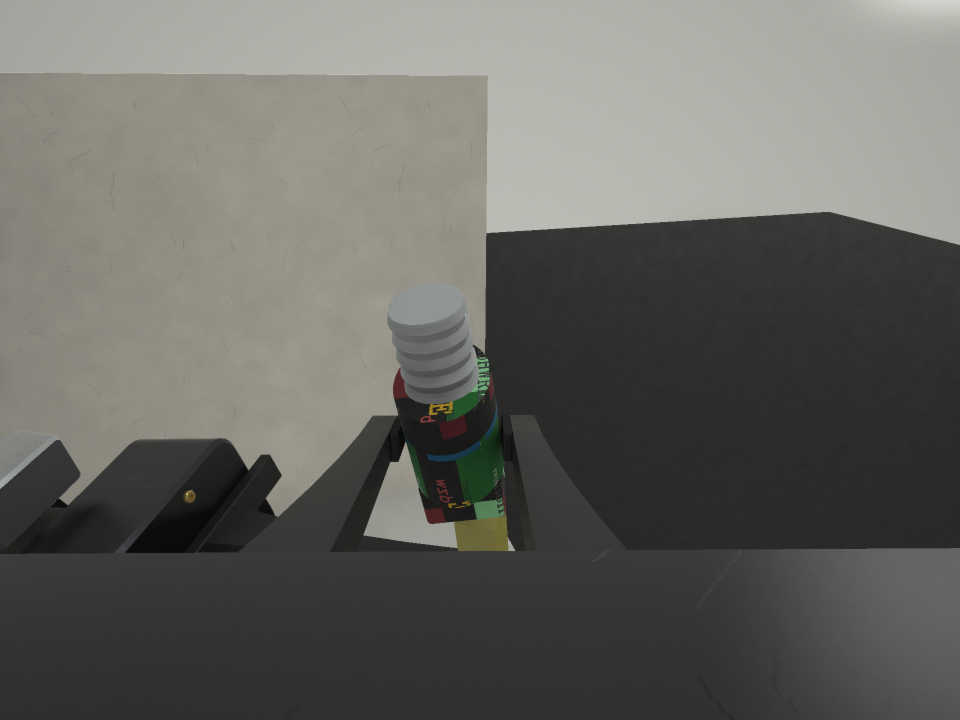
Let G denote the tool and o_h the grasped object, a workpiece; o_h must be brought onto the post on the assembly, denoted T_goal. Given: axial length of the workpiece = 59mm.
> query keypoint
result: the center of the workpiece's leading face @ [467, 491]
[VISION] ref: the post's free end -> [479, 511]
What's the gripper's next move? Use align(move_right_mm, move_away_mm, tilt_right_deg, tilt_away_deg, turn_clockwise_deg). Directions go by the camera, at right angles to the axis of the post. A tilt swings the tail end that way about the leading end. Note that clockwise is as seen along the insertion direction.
align(3.0, 6.8, 4, -2, 17)
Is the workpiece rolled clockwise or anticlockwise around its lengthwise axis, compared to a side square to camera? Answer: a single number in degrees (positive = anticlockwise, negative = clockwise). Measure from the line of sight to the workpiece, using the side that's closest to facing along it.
-10
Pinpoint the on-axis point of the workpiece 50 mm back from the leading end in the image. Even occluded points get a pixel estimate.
[432, 335]
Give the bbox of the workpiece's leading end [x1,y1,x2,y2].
[427, 461, 506, 525]
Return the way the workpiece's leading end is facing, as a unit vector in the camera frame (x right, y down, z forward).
[0.14, 0.81, 0.57]
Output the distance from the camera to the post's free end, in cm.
20.1 cm
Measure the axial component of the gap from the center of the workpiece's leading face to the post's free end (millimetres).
16 mm
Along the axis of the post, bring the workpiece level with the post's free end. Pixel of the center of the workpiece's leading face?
[471, 531]
